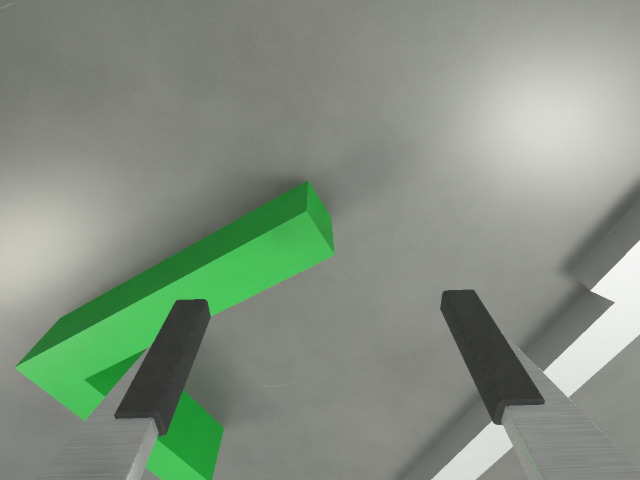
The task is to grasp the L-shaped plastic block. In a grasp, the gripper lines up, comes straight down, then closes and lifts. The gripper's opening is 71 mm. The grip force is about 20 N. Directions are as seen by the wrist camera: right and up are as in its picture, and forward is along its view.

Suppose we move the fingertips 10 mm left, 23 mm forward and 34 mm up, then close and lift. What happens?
It slips out as the fingers close.
